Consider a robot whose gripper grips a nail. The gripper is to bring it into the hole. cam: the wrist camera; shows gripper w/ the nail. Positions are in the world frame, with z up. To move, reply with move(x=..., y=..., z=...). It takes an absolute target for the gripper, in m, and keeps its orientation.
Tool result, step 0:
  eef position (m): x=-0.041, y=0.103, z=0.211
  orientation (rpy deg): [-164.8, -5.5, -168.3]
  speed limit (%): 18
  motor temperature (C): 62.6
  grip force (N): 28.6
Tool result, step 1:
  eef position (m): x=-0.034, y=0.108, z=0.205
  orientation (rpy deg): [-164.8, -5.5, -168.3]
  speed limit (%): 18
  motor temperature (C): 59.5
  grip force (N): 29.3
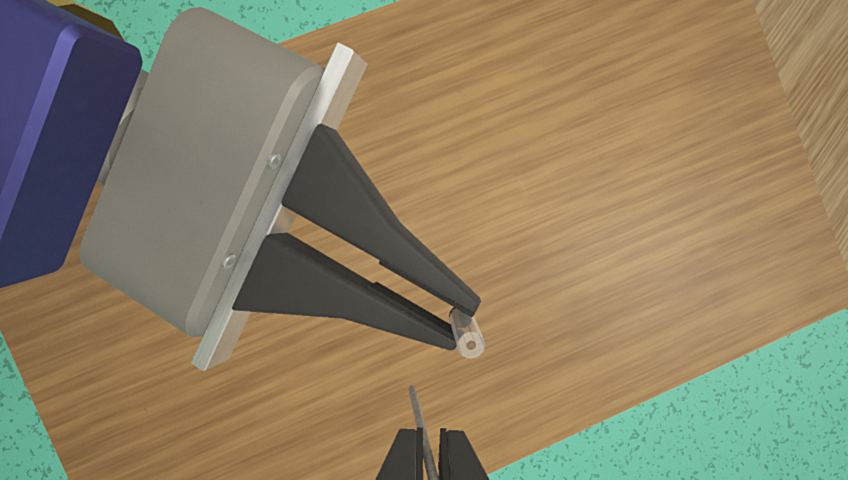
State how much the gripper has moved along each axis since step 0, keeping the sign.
x=0.007, y=0.005, z=-0.006
